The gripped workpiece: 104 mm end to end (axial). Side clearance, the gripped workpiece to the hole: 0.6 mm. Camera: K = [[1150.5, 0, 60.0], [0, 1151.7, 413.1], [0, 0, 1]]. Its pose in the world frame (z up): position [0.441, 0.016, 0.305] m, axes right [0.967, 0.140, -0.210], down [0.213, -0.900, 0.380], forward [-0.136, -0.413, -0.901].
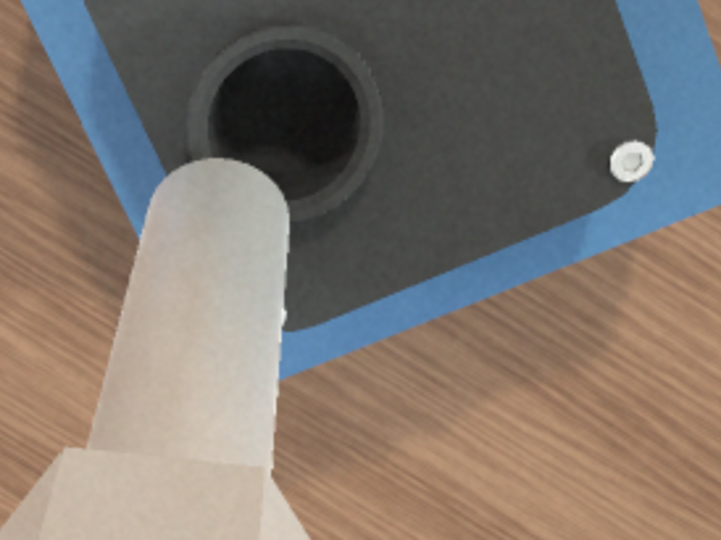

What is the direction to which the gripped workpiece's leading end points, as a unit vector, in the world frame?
[-0.06, 0.29, -0.96]
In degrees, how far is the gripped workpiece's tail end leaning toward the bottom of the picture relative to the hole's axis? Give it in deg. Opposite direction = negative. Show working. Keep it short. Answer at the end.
Leading end at (217, 222)
50 mm back along its center line: (184, 425)
If it were straight, that would be at (180, 319)
The difference has a component of 111.3 px toward the bottom of the picture
At about 7.64 px/mm, that's 111.3 / 7.64 = 14.6 mm
Its tail end leans asin(14.6 / 50) = 17° that way, so its leading end points toward the top of the picture
So: 17
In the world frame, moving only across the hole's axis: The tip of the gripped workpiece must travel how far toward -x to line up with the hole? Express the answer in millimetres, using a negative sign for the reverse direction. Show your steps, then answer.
Move to the right ≈ 8.9 mm, along [0.99, 0.14, 0.00]
Move toward the bottom of the picture ≈ -14.3 mm, along [0.14, -0.99, 0.00]
x: 8.9 × 0.99 + -14.3 × 0.14 = 6.8 mm
So: -6.8
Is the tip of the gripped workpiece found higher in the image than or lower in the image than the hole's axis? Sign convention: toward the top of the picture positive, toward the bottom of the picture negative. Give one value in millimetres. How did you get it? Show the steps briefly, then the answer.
Leading end at (217, 222), hole at (282, 128)
Gap along the axis ≈ 4.6 mm
Pushed straight in, it lands at (220, 216)
Its miss has a component of 90.4 px toward the bottom of the picture
Scale that way ≈ 6.33 px/mm
Offset = 90.4 / 6.33 = 14.3 mm
So: -14.3
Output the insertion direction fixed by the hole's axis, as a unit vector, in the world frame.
[0.00, 0.00, -1.00]
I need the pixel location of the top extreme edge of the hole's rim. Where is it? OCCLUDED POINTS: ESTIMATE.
(288, 49)
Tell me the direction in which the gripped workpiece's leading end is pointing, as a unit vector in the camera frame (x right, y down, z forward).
[0.19, -0.63, 0.75]
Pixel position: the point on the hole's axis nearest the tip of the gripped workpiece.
(281, 133)
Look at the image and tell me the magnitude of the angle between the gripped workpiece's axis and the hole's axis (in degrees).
17
